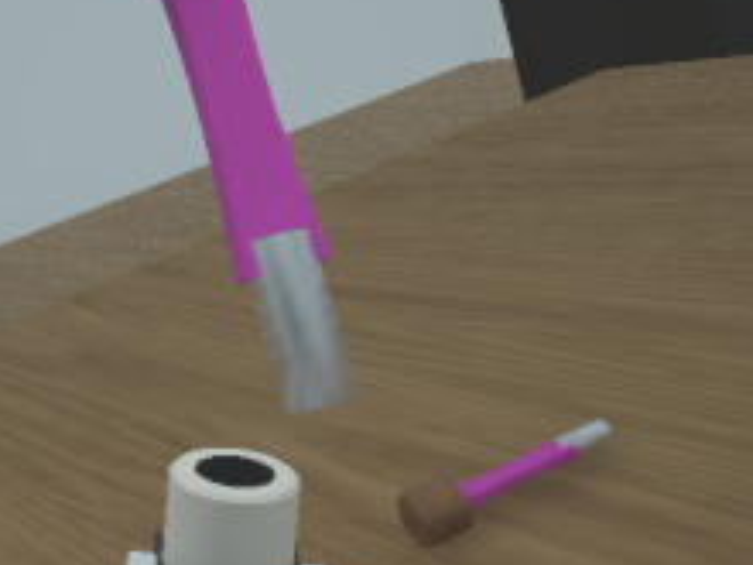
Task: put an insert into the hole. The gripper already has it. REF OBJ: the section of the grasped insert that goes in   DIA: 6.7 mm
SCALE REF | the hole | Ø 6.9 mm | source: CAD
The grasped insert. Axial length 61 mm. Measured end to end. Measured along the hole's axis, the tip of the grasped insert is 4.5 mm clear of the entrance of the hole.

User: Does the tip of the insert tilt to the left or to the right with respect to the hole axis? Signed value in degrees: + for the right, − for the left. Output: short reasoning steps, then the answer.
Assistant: Tip at [323, 405]
30 mm back along its center line: [229, 88]
If it were straight, that would be at [354, 66]
The difference has a component of 124.0 px to the left
At about 11.19 px/mm, that's 124.0 / 11.19 = 11.1 mm
Its back end leans asin(11.1 / 30) = 22° that way, so its tip points to the right
Answer: 22
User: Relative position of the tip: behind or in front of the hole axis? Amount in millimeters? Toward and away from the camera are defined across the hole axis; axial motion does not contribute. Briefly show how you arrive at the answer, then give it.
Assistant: Tip at [323, 405], hole at [235, 471]
Gap along the axis ≈ 4.5 mm
Pushed straight in, it lands at [319, 455]
Its miss has a component of 26.2 px away from the viewer
Scale that way ≈ 4.35 px/mm
Offset = 26.2 / 4.35 = 6.0 mm
Answer: 6.0 mm behind
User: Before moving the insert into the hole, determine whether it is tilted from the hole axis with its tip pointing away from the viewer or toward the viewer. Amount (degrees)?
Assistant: 17° toward
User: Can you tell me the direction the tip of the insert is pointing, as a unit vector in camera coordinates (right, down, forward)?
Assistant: [0.26, 0.94, -0.23]
